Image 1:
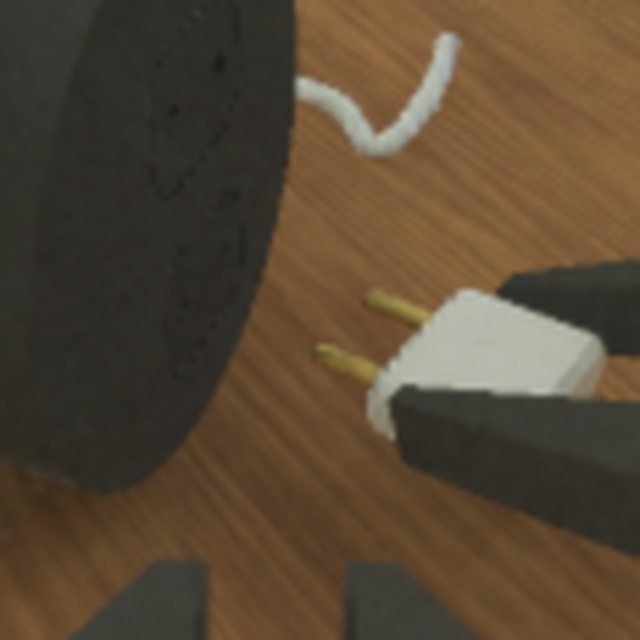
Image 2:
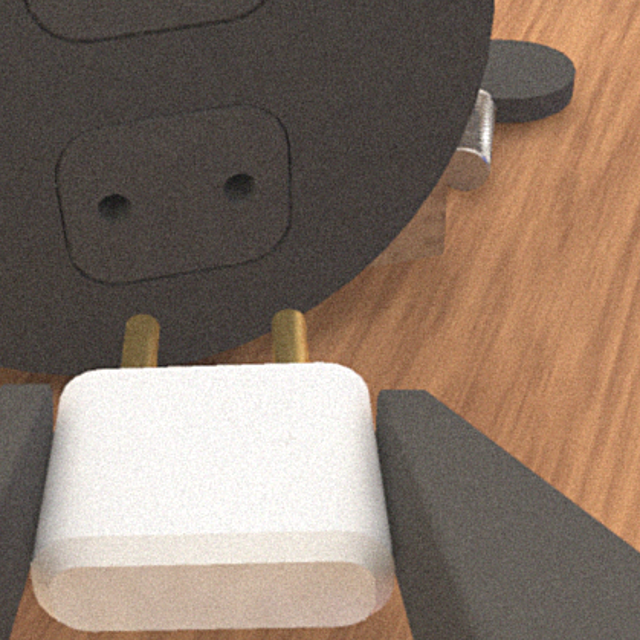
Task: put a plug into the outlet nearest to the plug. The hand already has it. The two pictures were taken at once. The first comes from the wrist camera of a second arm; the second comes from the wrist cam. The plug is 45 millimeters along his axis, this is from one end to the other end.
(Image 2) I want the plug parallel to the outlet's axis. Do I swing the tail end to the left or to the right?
right
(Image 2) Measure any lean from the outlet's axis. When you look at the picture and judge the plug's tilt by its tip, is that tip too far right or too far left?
The tip is too far right.
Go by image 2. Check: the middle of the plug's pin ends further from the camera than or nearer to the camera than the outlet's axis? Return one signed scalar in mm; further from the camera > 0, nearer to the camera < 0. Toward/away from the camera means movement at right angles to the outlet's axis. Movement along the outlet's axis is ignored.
2
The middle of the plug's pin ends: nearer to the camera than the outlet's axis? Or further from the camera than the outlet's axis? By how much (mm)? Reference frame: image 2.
further, 2 mm
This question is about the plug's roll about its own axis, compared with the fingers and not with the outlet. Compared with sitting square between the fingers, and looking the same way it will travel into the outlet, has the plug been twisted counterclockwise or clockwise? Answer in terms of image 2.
counterclockwise
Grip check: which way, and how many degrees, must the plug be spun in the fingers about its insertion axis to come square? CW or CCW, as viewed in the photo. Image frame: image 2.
CW 3°
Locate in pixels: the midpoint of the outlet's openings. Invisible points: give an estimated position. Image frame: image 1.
(204,281)
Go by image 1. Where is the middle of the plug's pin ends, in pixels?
(343,325)
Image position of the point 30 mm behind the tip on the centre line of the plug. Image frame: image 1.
(487,383)
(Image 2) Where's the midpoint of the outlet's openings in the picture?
(177,199)
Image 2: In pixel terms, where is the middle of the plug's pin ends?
(215,322)
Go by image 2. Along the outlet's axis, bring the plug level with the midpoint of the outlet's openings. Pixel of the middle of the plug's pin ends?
(179,210)
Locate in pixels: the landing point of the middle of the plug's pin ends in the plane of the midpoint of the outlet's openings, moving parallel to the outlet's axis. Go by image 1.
(205,289)
